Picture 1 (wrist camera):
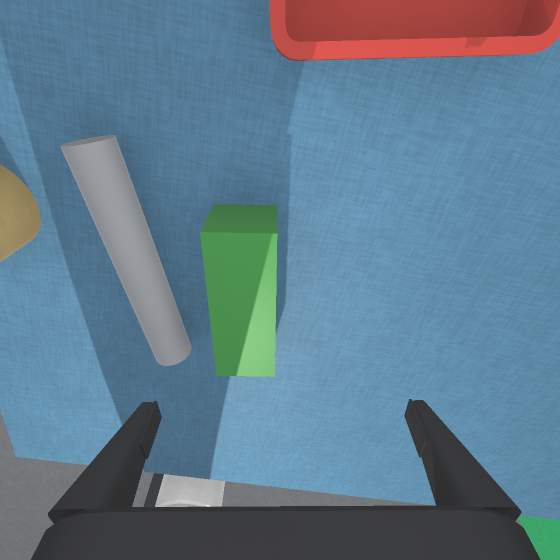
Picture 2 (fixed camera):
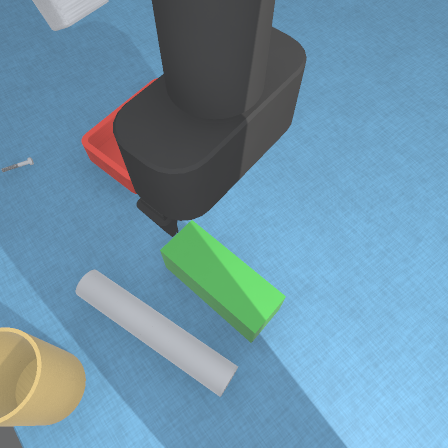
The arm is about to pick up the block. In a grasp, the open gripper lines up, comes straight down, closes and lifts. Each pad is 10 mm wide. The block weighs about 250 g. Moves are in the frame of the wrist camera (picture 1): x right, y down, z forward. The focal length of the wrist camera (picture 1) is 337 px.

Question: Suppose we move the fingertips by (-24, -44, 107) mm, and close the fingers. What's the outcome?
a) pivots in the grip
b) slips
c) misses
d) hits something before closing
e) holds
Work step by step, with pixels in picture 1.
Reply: Open fingertips: (179, 290) and (317, 289)
Their height above the table: 32 mm
Way in: clear.
The fingers overlap it by 17 mm from their tips.
Width at the pads: 46 mm
Once gripped, the pads press on it head-on.
Weight: about 250 g
Center of mass: (245, 294), 9 mm horizontally from the middle of where it's gripped
The pads can hold that.
Answer: e

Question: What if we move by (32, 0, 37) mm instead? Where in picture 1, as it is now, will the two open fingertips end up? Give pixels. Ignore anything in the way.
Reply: (247, 381) and (442, 380)

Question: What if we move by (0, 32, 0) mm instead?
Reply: (159, 488) and (406, 486)

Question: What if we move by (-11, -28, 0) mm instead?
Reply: (133, 340) and (380, 338)

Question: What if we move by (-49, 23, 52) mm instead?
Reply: (105, 414) and (284, 413)
